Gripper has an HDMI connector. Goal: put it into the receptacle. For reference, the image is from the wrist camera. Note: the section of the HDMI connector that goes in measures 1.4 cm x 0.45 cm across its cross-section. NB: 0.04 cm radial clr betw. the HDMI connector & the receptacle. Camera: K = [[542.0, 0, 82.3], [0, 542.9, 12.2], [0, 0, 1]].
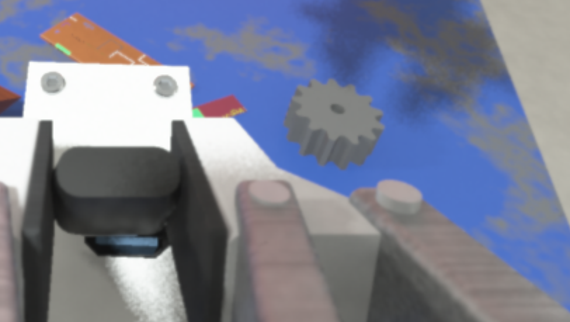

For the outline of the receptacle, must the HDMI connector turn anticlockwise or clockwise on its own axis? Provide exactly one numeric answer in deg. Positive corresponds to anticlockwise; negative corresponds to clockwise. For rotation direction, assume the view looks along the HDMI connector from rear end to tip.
-2
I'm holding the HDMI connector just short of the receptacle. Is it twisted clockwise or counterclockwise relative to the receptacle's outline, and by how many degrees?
Counterclockwise, 2 degrees.
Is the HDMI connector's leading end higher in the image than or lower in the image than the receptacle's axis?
higher
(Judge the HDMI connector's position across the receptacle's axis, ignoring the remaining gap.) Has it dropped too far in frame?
No
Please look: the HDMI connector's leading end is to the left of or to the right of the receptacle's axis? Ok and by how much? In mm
left, 3 mm
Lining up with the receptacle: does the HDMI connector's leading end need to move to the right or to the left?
right
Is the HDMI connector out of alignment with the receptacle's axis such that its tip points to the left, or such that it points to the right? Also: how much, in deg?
left, 1°
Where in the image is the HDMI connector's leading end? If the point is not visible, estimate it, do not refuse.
(108, 223)
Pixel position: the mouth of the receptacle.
(126, 239)
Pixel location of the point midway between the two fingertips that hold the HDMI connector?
(111, 174)
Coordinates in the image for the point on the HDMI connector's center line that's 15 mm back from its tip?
(112, 199)
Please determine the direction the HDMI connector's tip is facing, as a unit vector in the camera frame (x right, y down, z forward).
[-0.01, 0.57, 0.82]
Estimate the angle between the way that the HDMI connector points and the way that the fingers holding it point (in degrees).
50°
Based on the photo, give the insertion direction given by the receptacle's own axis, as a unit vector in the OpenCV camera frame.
[0.01, 0.57, 0.82]
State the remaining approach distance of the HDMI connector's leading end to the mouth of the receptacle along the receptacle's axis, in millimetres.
Hard to tell from nearly end-on: about 0 to 8 mm. A look from the side would settle it.
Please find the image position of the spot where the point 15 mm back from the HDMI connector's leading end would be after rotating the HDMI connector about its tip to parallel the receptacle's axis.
(110, 199)
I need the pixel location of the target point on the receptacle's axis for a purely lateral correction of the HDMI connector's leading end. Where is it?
(127, 237)
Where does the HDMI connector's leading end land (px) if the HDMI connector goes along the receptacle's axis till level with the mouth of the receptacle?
(107, 225)
